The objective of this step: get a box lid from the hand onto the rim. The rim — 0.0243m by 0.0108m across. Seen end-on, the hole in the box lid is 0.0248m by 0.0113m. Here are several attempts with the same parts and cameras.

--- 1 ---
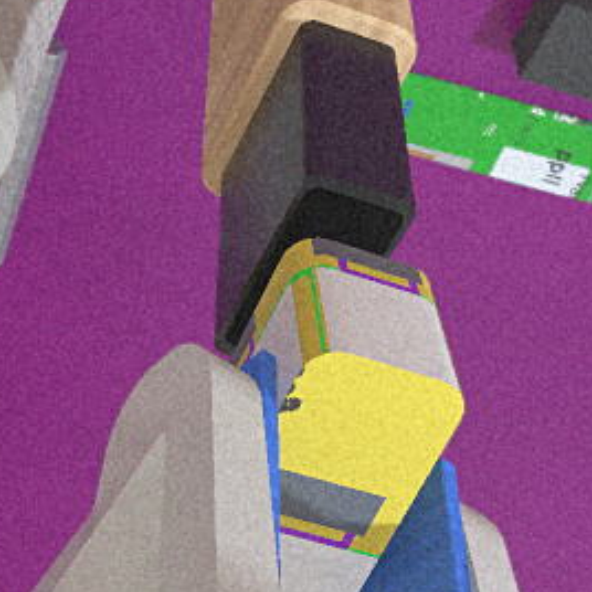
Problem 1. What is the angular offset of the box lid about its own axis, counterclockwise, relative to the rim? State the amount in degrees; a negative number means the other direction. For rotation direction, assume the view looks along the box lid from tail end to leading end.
-1

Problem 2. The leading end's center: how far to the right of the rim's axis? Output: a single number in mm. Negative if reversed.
-0.9

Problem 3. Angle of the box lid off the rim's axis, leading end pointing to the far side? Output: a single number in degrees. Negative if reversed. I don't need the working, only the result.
8

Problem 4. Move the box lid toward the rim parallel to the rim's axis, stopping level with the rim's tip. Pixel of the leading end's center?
(302, 303)

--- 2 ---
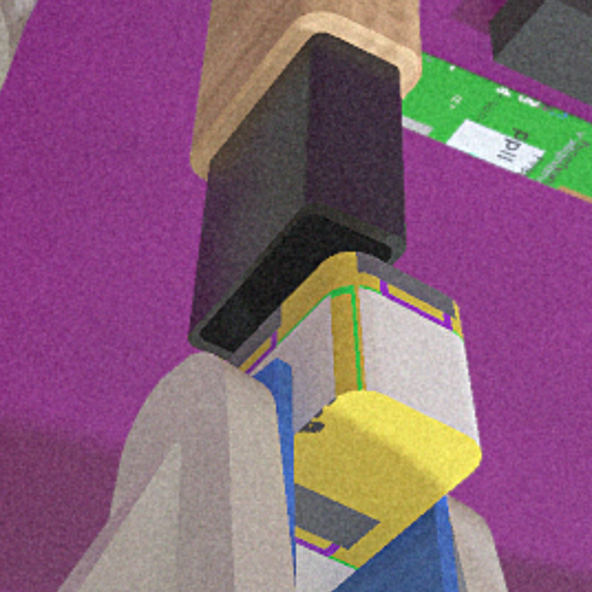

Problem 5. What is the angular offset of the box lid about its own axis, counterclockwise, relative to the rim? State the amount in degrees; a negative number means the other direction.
-5

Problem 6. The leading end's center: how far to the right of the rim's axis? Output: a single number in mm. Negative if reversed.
2.1

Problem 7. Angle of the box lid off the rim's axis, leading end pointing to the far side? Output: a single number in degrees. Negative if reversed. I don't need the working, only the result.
5

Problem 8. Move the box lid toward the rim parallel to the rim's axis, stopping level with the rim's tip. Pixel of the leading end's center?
(316, 285)

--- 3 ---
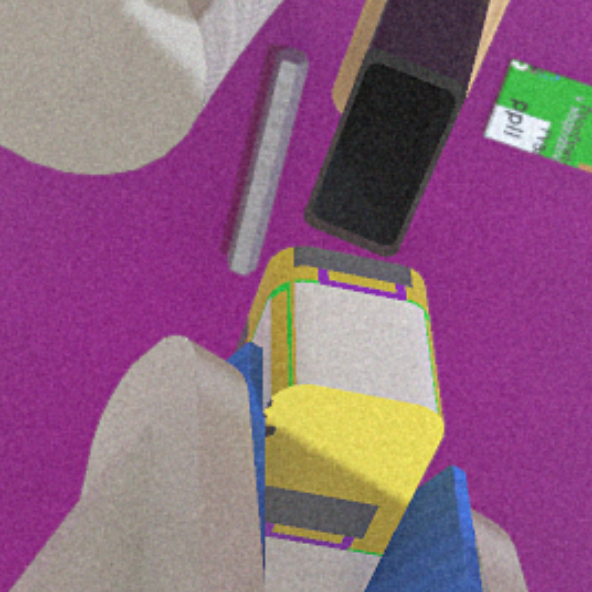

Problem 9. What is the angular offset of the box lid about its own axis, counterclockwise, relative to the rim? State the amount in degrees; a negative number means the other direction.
0

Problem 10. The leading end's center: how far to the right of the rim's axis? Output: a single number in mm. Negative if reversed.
-0.3

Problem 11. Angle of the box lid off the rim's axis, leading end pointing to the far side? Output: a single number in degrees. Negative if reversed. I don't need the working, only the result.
-1

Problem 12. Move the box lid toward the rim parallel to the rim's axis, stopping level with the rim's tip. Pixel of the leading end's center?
(369, 183)

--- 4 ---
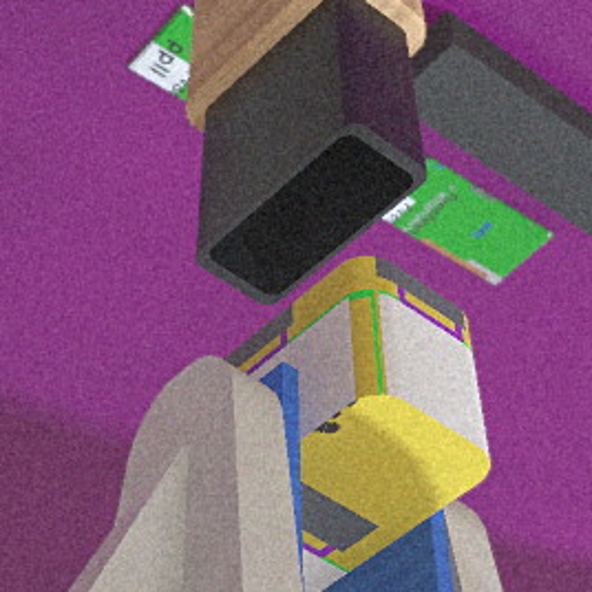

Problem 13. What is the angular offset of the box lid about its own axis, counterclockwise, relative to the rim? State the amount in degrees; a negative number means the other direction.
0

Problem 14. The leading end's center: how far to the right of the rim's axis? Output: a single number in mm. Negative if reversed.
0.0

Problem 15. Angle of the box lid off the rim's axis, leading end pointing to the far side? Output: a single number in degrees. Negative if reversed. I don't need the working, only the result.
0

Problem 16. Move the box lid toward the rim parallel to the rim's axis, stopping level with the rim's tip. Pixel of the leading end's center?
(309, 218)

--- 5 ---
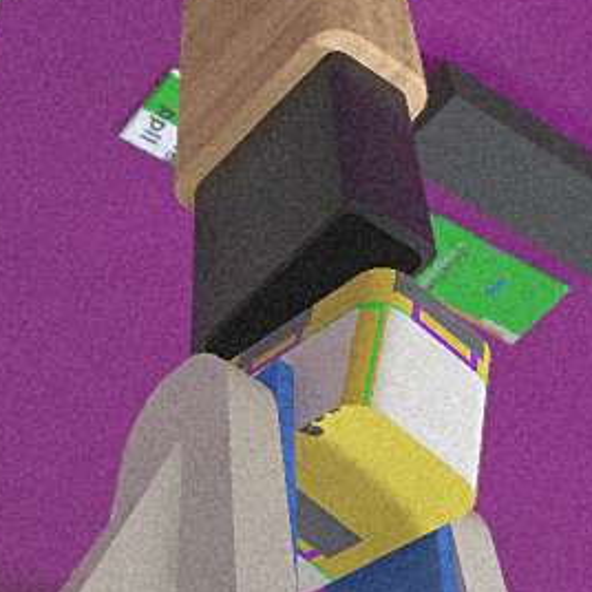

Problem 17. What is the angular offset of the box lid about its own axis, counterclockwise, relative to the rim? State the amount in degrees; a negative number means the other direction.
-2

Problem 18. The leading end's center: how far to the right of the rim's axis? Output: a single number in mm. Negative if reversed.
1.8

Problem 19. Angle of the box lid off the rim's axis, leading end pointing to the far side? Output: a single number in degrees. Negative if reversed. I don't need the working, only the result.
-1

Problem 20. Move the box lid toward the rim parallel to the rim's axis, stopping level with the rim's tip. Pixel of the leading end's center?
(331, 315)

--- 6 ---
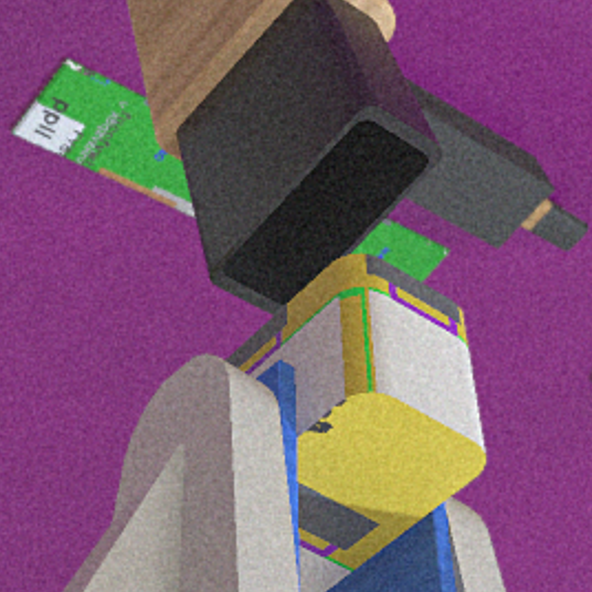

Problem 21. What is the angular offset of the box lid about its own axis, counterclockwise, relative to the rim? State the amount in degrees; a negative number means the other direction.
3

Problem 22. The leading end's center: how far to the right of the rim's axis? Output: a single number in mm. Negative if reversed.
-5.3

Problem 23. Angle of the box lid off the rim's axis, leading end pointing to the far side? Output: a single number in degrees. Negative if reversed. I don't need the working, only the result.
0

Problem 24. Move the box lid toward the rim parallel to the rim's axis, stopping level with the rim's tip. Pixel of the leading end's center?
(281, 257)
